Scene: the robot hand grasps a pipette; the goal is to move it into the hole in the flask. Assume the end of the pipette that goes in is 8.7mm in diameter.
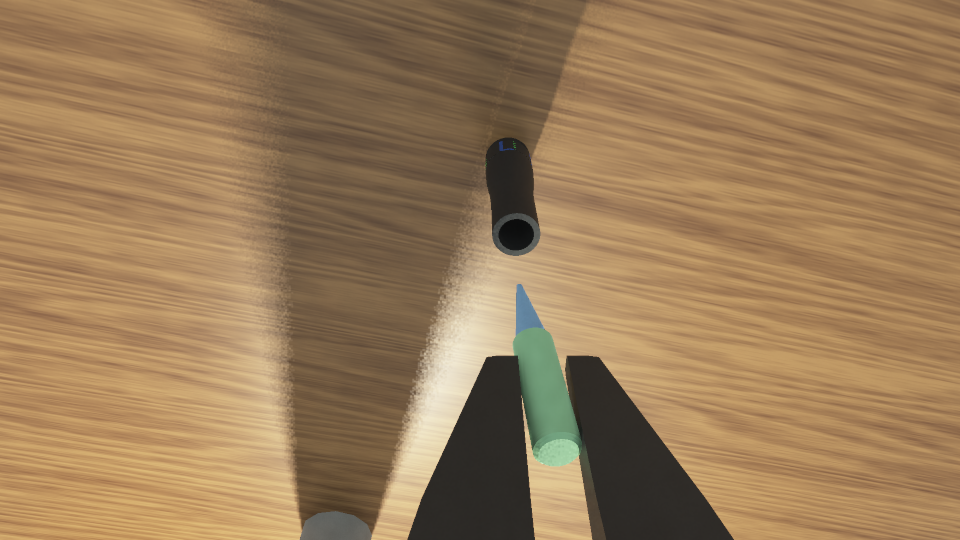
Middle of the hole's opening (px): [516, 235]
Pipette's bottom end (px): [519, 286]
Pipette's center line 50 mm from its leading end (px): [549, 413]
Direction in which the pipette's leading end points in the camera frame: [-0.08, -0.55, 0.83]
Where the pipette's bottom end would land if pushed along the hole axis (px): [513, 230]
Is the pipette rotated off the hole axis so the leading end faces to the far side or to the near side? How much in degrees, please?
Near side, 3 deg
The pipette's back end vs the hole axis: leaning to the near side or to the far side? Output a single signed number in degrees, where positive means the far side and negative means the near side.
+3
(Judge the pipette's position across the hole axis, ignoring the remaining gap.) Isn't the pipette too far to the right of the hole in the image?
No
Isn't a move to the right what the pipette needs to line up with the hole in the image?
Yes
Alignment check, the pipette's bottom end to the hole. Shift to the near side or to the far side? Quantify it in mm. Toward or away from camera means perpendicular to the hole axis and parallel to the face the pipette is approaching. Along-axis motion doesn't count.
Far side, 2 mm
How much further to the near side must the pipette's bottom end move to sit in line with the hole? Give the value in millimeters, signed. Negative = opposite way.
-2
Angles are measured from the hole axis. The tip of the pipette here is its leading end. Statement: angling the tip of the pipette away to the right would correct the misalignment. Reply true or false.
true
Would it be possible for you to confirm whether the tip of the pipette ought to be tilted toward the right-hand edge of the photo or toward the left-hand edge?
It ought to be tilted toward the right-hand edge.
